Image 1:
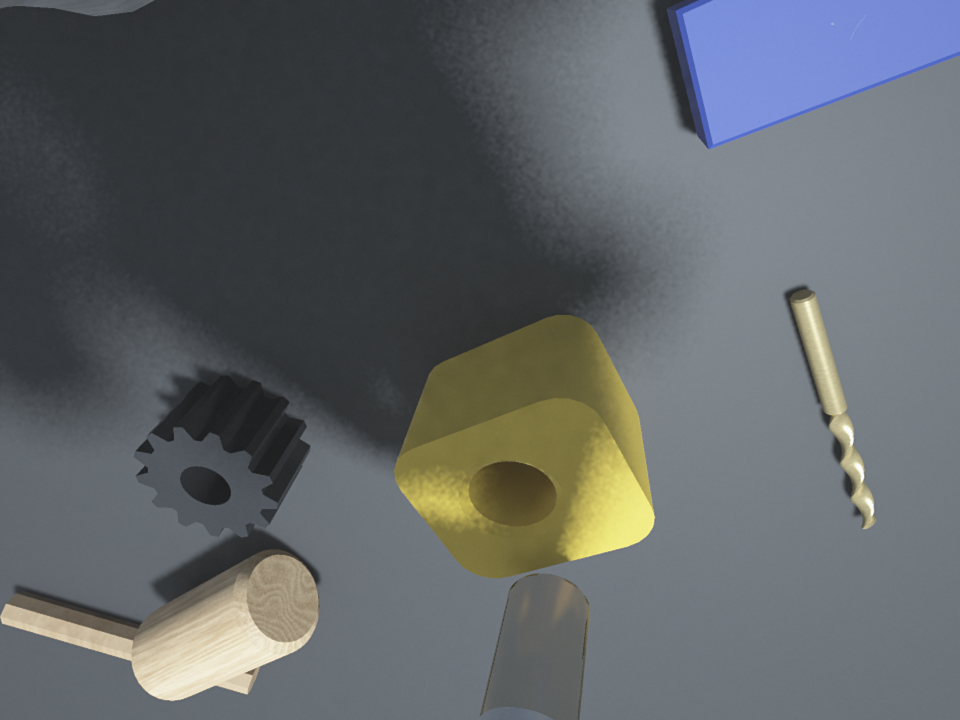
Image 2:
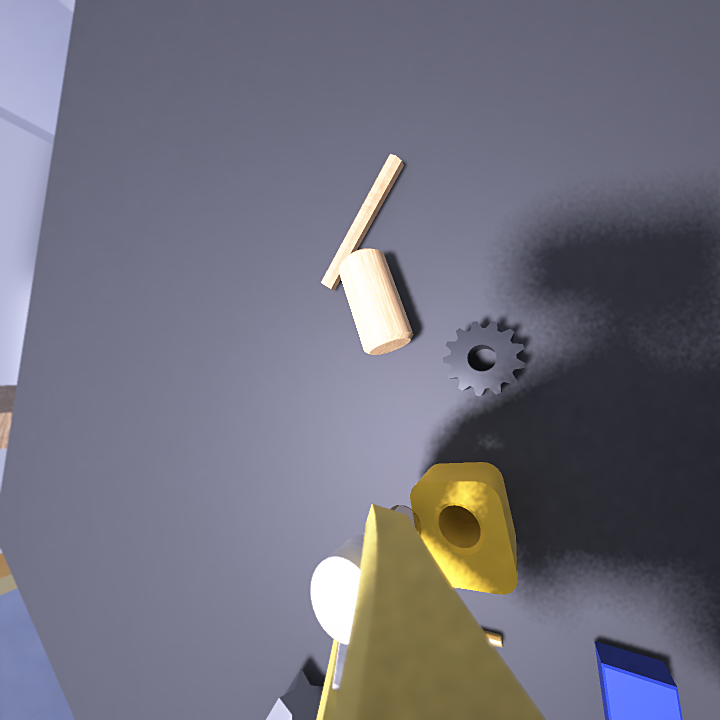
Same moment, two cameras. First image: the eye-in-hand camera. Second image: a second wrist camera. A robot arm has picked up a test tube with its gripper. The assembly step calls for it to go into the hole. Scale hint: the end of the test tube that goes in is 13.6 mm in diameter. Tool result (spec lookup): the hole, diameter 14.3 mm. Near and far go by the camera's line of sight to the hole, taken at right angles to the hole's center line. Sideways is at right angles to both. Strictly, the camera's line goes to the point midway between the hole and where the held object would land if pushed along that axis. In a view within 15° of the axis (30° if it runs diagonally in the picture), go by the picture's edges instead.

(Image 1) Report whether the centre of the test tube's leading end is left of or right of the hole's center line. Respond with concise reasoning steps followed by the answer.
Tip at [549, 598], hole at [511, 501]
Gap along the axis ≈ 4.4 mm
Pushed straight in, it lands at [550, 576]
Its miss has a component of 44.0 px right
Scale that way ≈ 6.07 px/mm
Offset = 44.0 / 6.07 = 7.2 mm
So: Right

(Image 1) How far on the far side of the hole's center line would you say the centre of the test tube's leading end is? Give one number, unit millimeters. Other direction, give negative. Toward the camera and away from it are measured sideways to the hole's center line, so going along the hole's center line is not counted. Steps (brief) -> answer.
Image 1: tip at [549, 598], hole at [511, 501]
Image 2: tip at [403, 524], hole at [458, 528]
Let g be the gap along the axis, d the offset away from image 1's camera, and s the offset to the right in image 1
s ≈ 7.3 mm
In image 1 it looks 14.8 mm out along the axis: 0.71 g + 0.7 d - 0.04 s = 14.8
In image 2 it looks -17.1 mm across the axis (right is positive): -1.0 d - 0.02 s = -17.1
Solving: g = 4.5 mm, d = 17.0 mm
So: 17.0
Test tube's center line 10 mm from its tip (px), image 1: [540, 653]
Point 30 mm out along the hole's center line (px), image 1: [489, 687]
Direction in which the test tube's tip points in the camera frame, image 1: [0.23, -0.51, 0.83]
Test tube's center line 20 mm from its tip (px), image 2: [383, 548]
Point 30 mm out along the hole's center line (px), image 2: [438, 584]
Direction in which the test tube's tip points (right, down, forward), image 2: [0.44, 0.16, 0.88]
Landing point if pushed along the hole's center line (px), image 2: [407, 518]
